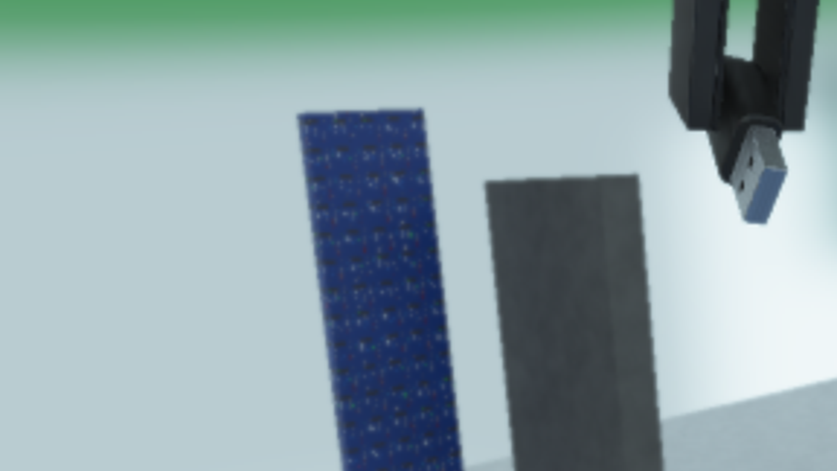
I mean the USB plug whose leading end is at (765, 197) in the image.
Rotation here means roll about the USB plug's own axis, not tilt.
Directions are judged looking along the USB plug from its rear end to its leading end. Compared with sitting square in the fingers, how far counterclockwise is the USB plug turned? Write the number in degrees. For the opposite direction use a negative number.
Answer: +9.1
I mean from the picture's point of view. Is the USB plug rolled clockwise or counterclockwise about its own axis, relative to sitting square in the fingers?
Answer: Clockwise
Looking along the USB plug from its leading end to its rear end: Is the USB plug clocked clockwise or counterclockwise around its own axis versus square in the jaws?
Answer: Clockwise
